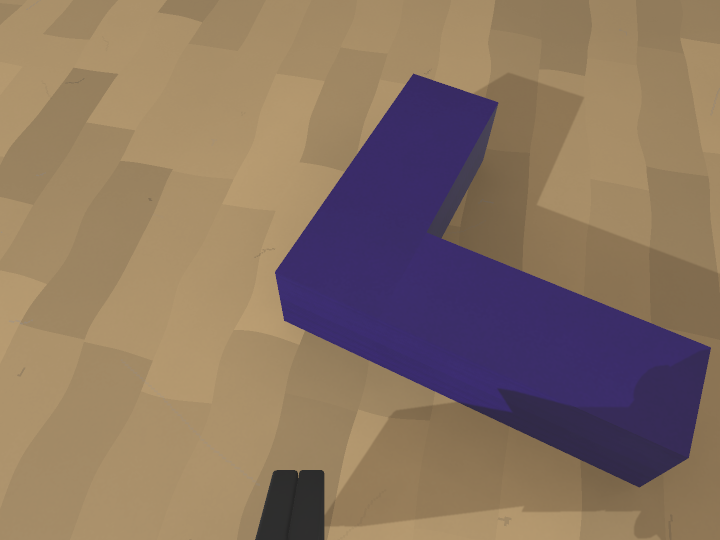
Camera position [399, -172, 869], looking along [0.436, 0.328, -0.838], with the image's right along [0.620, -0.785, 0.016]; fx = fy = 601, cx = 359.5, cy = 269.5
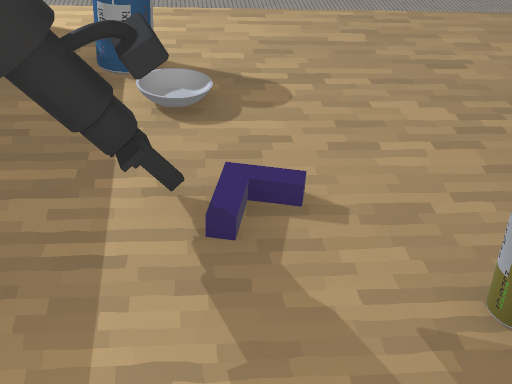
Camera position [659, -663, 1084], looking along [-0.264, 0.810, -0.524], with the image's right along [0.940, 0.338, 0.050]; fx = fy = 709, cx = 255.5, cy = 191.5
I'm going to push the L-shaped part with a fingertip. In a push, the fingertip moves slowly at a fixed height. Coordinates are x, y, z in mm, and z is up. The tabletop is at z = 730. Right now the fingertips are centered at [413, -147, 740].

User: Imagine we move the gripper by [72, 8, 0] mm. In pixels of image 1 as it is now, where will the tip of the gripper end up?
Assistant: [460, 258]

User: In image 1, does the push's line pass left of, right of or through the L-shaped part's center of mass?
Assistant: Through it

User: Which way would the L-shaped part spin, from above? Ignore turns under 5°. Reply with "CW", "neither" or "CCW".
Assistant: neither
